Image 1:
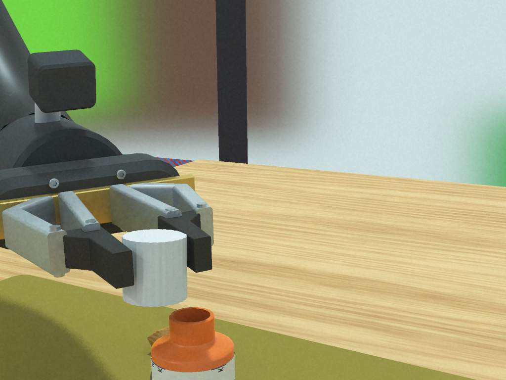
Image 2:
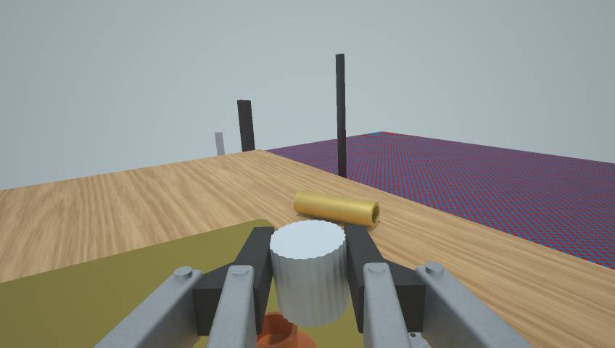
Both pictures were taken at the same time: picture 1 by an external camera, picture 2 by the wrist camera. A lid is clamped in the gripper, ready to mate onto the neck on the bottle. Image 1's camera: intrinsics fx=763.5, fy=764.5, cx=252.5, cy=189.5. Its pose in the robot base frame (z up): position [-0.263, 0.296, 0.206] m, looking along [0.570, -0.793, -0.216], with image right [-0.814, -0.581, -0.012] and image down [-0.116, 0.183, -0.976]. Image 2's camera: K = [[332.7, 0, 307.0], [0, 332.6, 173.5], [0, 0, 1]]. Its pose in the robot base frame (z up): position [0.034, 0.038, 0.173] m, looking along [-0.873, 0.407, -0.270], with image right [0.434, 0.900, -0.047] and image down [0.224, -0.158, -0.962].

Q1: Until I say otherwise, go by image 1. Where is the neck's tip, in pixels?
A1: (191, 315)

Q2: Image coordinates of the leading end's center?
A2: (155, 297)

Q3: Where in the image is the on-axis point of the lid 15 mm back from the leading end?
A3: (154, 261)

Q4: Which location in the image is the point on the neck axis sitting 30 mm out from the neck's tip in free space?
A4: (189, 246)

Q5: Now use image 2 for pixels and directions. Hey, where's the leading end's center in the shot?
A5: (313, 300)

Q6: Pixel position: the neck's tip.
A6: (271, 328)

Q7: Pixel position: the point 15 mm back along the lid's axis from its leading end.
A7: (309, 264)

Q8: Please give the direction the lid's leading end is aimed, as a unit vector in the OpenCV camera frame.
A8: [0.10, 0.94, 0.32]

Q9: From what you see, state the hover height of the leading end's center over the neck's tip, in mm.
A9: 11.1

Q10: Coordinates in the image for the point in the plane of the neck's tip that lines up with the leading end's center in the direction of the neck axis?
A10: (315, 325)

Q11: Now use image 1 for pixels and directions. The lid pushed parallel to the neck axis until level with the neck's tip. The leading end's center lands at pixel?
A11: (156, 323)

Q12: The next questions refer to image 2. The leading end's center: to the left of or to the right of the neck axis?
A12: right

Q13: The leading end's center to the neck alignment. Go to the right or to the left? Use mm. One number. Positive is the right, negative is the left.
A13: -16.0

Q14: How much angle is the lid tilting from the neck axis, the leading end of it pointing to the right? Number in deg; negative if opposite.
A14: 3

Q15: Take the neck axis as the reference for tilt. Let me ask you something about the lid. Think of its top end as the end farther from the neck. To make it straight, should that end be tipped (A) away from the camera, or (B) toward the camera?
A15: A

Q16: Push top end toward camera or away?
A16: away

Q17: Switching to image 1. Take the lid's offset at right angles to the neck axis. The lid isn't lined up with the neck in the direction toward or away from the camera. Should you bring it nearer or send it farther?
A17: Farther

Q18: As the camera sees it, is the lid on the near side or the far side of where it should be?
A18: the near side
